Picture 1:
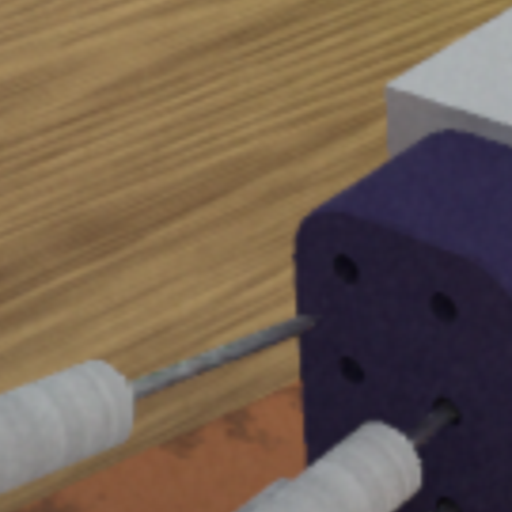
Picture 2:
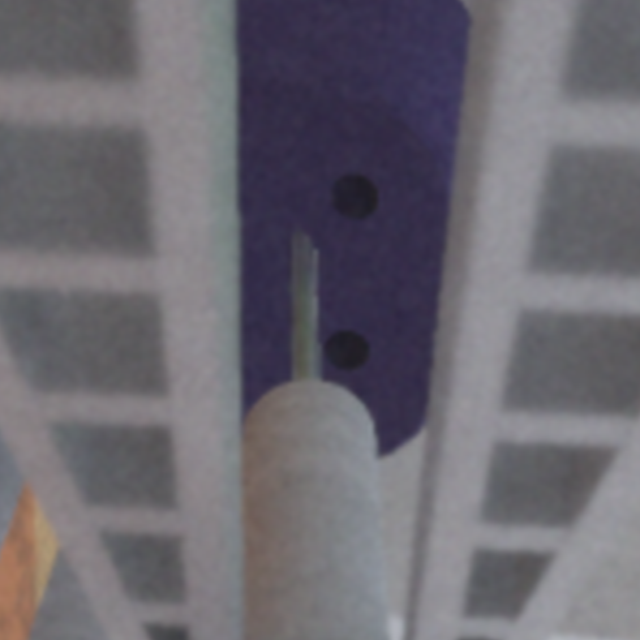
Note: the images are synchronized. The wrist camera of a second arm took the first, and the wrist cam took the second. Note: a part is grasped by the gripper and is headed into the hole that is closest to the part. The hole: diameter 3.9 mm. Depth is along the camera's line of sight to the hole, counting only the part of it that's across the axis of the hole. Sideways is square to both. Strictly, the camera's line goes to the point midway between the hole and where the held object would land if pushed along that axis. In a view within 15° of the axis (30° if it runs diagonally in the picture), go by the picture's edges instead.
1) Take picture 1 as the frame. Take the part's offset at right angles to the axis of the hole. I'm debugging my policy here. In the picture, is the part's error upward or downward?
Downward

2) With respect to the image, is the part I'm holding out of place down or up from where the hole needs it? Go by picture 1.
down

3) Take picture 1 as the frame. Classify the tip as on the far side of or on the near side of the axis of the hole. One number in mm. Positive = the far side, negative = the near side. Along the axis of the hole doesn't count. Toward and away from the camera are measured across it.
2.5

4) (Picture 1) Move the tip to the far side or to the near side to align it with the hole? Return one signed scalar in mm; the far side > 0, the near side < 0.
-2.5

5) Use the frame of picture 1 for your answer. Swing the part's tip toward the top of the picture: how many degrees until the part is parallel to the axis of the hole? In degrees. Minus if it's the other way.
10
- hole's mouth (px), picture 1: (346, 269)
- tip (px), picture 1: (318, 317)
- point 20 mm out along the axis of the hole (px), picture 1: (232, 348)
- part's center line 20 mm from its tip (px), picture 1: (189, 368)
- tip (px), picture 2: (300, 230)
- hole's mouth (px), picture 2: (354, 197)
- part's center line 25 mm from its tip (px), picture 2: (306, 391)
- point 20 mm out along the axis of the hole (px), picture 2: (321, 339)
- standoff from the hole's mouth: 5.4 mm
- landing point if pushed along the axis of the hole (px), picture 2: (309, 194)
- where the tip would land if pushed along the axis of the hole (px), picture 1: (348, 296)

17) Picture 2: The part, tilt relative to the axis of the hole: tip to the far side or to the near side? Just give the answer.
far side

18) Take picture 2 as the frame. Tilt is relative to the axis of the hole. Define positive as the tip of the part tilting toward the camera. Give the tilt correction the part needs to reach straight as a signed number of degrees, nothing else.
7

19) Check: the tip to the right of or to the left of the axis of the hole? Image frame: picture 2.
left

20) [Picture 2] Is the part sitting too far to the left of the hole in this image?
Yes
